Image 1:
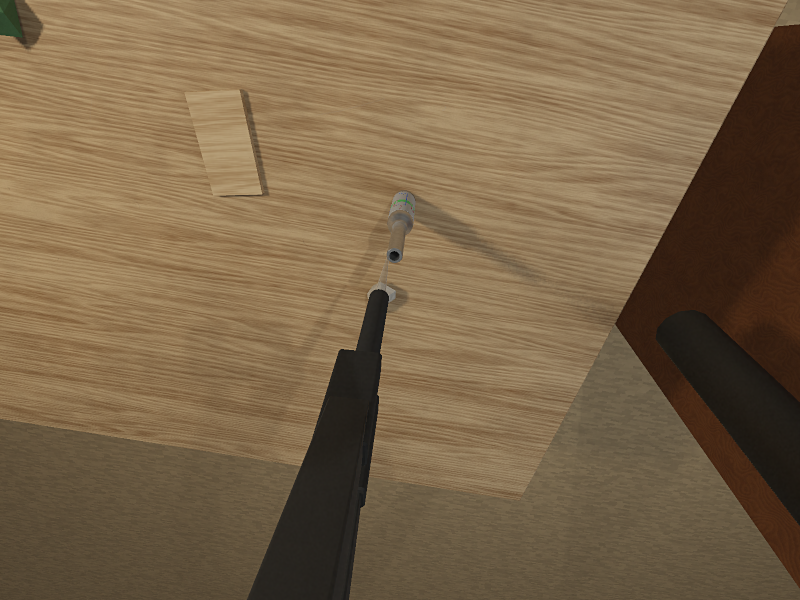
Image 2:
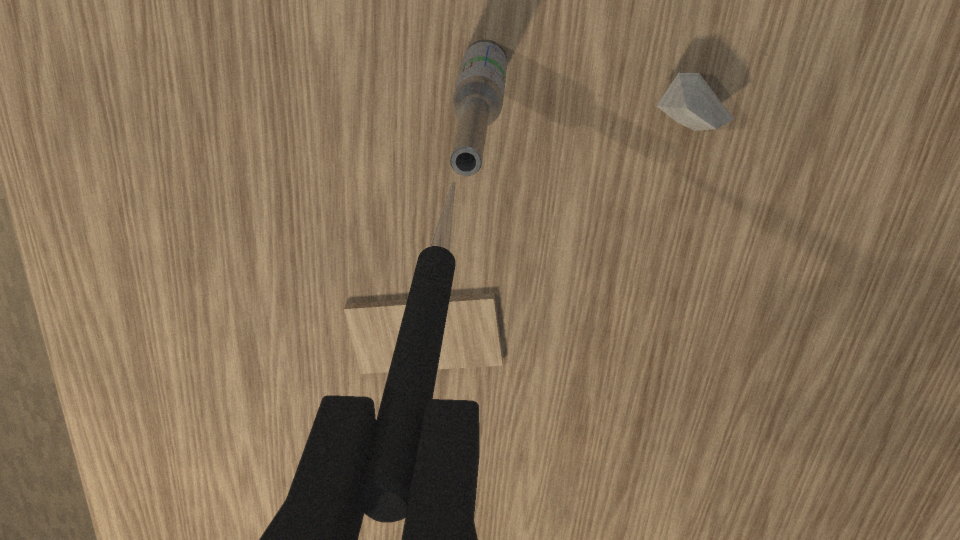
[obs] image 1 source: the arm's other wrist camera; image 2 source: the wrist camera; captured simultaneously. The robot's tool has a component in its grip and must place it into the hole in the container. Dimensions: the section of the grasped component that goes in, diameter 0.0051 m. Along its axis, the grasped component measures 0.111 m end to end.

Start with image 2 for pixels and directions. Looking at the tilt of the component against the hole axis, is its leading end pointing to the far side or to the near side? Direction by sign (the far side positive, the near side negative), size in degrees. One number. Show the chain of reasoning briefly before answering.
Leading end at (453, 183)
50 mm back along its center line: (432, 282)
If it were straight, that would be at (432, 282)
The difference has a component of 0.0 px to the far side
At about 3.96 px/mm, that's 0.0 / 3.96 = 0.0 mm
Its back end leans asin(0.0 / 50) = 0° that way
So: 0
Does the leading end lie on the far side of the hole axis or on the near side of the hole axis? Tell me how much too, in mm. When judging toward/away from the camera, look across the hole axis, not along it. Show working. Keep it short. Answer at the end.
Image 2: leading end at (453, 183), hole at (465, 162)
Image 1: leading end at (387, 256), hole at (394, 256)
Let g be the gap along the axis, d the offset away from image 2's camera, and s the offset to the right in image 2
s ≈ -2.1 mm
In image 2 it looks 6.2 mm out along the axis: 0.4 g + 0.92 d + 0.01 s = 6.2
In image 1 it looks 0.9 mm out along the axis: 0.42 g - 0.1 d + 0.9 s = 0.9
Solving: g = 7.5 mm, d = 3.5 mm
So: Far side, 3.5 mm
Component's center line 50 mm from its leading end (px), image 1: (377, 308)
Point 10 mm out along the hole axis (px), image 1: (392, 264)
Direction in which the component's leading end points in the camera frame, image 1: [0.06, -0.51, 0.86]
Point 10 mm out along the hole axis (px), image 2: (463, 177)
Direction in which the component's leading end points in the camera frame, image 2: [0.06, -0.52, 0.85]
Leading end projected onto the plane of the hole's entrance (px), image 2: (455, 172)
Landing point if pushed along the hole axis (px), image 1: (389, 250)
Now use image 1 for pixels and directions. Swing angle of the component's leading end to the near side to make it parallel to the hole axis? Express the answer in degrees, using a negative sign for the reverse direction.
0
